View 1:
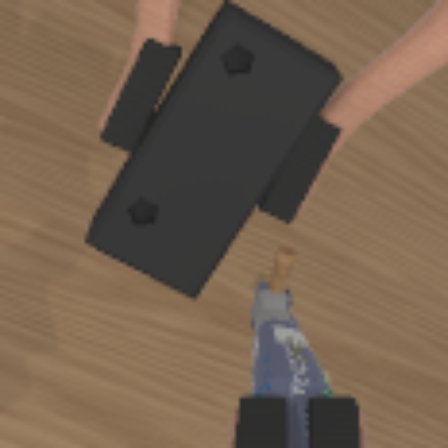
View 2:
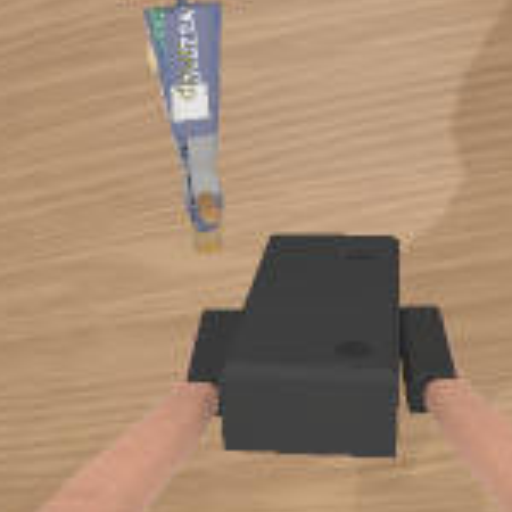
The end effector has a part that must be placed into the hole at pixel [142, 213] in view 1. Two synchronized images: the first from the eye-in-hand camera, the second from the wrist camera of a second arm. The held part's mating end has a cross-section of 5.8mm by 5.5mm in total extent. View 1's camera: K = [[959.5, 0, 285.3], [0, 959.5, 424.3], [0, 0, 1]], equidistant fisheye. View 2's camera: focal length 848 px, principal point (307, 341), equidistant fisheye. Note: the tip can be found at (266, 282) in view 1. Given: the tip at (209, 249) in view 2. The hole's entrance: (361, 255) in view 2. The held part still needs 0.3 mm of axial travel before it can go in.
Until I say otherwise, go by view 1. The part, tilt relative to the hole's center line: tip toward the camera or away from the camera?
toward
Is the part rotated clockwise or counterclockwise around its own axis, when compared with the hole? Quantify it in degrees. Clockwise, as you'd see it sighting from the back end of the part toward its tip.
Unclear from this view: somewhere between 15° counterclockwise and 52° counterclockwise. A closer look or another angle would help.
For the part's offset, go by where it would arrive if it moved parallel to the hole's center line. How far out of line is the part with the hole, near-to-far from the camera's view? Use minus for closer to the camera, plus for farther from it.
+16.1 mm
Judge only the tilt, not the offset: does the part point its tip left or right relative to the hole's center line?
left
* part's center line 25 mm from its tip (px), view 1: (277, 339)
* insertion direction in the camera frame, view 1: [-0.07, -0.55, 0.83]
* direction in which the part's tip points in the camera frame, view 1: [-0.11, -0.59, 0.80]
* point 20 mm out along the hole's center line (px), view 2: (363, 161)
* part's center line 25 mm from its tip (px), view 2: (195, 133)
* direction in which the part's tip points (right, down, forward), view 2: [0.07, 0.89, 0.45]
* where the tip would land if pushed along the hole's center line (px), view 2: (209, 251)
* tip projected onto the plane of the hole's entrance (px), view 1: (265, 281)
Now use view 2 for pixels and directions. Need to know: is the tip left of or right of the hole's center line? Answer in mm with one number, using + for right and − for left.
-31.5
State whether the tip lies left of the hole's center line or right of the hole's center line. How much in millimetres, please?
31.5 mm left
